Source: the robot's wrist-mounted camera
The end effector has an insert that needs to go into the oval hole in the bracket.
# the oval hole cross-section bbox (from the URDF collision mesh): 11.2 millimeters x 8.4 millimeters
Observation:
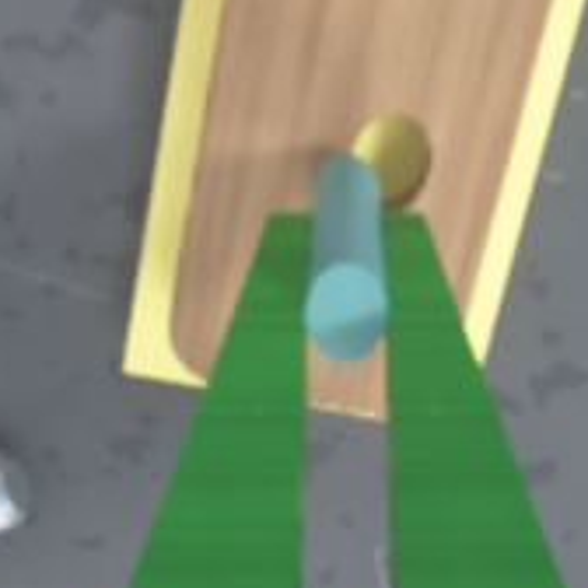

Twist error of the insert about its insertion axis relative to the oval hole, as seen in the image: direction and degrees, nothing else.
counterclockwise 12°
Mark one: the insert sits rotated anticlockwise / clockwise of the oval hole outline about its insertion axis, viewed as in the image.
anticlockwise
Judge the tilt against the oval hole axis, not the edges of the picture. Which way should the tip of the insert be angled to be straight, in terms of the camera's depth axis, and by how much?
Away from the camera, 3°
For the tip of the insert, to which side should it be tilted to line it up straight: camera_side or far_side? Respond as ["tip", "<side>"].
["tip", "far_side"]
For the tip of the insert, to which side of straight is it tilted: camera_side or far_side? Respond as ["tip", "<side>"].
["tip", "camera_side"]
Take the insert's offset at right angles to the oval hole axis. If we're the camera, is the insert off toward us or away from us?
away from us
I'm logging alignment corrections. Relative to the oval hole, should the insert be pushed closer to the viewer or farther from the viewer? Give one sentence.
It should be pushed closer to the viewer.
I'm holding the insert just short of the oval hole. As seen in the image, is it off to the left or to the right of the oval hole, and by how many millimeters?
To the left, 5 mm
